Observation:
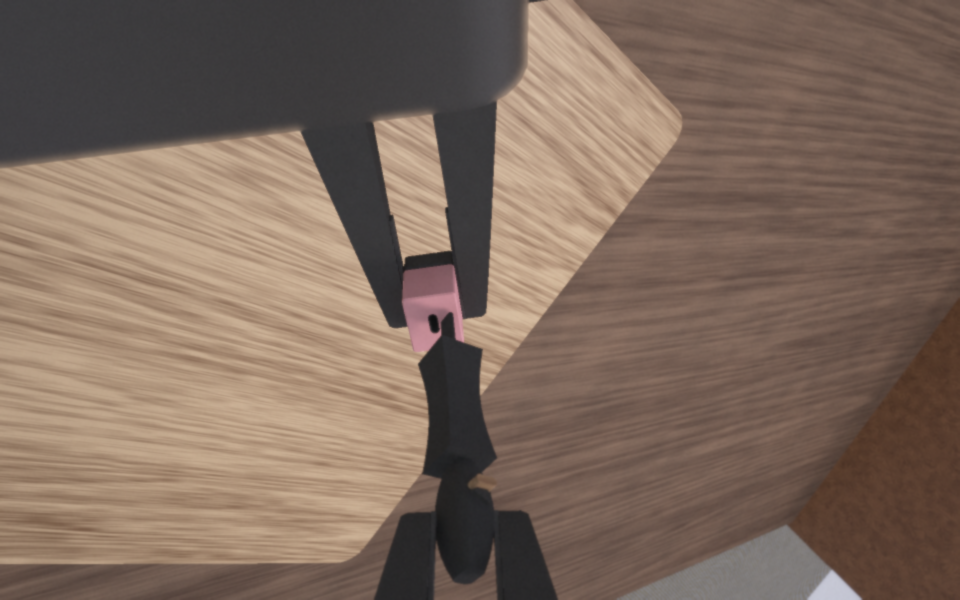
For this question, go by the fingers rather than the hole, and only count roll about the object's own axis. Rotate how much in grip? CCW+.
+32°
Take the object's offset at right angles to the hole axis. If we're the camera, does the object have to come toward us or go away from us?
away from us
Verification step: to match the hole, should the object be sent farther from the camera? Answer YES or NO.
YES
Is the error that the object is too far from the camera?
No
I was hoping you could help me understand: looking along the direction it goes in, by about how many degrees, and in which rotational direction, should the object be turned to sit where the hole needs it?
39° counterclockwise
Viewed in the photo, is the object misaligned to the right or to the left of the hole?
Right
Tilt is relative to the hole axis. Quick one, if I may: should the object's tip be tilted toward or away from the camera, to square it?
Away
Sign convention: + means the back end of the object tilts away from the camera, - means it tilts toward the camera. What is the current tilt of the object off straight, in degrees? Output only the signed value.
+10
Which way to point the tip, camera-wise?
Away from the camera.
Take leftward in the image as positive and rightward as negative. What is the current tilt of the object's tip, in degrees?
2°
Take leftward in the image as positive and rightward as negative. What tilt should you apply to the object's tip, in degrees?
-2°
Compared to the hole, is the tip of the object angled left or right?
Left.
